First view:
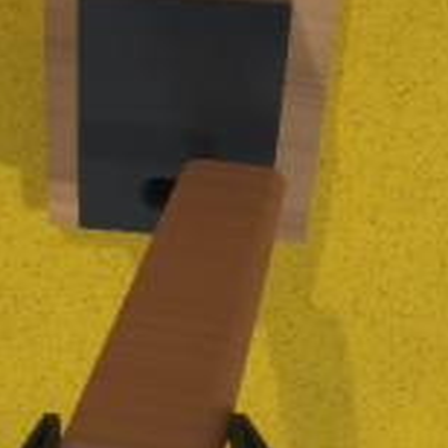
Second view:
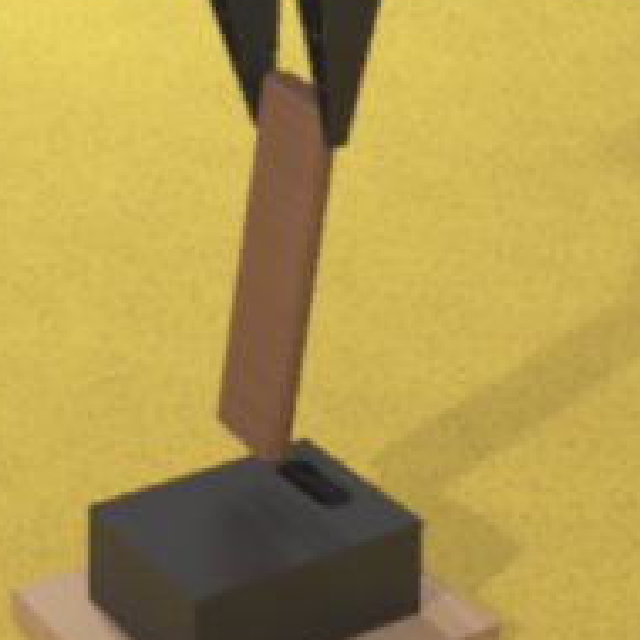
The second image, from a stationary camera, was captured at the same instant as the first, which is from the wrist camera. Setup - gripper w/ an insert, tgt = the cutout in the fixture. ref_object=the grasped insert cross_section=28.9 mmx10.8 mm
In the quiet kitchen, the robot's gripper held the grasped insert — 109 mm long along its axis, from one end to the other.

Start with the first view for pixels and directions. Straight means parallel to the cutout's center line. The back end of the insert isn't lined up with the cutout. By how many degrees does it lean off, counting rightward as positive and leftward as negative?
-8°
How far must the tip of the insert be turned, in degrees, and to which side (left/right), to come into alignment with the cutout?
8 degrees, left
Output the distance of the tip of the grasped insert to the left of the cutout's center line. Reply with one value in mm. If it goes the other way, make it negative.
-12.2
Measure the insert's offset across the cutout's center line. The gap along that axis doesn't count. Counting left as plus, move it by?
12.2 mm
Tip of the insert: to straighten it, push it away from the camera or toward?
Away
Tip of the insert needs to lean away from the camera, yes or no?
Yes
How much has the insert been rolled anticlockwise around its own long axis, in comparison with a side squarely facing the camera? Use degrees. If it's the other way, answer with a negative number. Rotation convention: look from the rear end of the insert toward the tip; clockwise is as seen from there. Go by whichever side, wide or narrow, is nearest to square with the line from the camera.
13
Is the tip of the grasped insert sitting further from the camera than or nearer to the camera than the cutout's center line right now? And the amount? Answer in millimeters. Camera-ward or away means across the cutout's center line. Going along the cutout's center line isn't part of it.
13.8 mm nearer
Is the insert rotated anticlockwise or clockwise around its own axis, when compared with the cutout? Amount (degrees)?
2 deg anticlockwise
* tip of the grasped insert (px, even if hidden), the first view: [234, 178]
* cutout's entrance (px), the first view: [189, 198]
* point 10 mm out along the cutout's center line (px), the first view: [187, 214]
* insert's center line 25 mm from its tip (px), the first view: [218, 225]
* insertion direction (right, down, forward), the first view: [0.11, -0.57, 0.82]
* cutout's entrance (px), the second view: [314, 482]
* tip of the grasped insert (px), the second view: [251, 438]
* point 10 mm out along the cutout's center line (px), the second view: [315, 450]
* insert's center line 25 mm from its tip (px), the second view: [263, 360]
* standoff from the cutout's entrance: 12.2 mm
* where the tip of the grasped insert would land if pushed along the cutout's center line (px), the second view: [251, 477]
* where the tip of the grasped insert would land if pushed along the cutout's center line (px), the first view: [235, 159]
